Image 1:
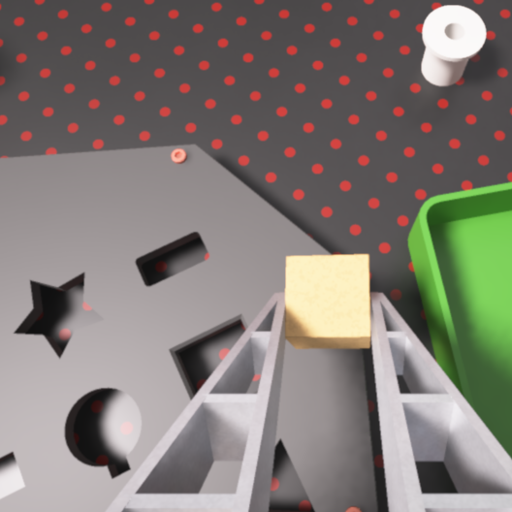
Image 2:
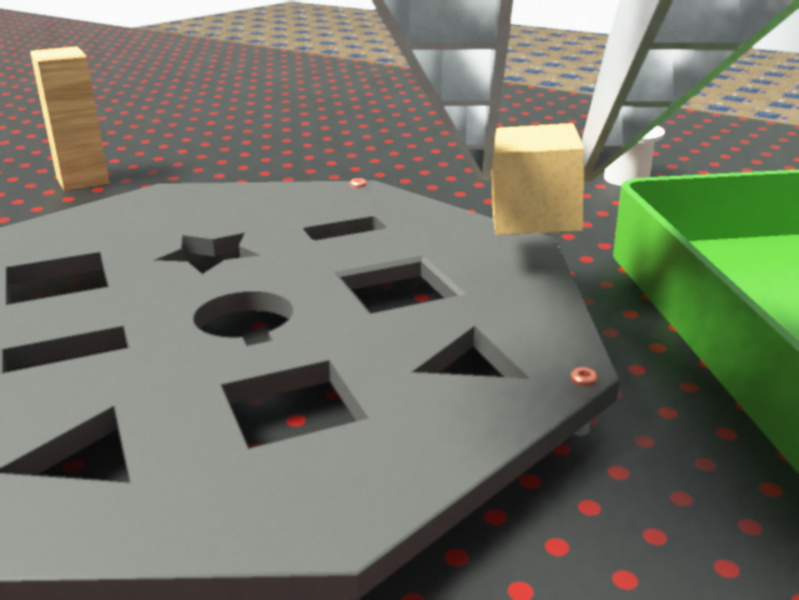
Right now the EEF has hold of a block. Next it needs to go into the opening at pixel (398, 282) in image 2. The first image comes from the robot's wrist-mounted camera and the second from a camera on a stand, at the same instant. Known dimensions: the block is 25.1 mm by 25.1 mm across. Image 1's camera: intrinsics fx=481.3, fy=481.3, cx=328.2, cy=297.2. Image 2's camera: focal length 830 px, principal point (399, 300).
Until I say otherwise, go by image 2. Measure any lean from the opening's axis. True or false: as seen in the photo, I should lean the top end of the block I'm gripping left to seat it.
False

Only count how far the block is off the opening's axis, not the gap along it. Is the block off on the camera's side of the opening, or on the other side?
the other side

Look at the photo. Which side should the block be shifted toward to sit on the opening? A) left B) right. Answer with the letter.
A

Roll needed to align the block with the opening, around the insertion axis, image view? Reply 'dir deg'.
ccw 27

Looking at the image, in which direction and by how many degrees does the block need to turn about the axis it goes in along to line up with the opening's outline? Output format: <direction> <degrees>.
counterclockwise 27

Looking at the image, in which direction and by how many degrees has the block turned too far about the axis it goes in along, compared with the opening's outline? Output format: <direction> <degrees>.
clockwise 27
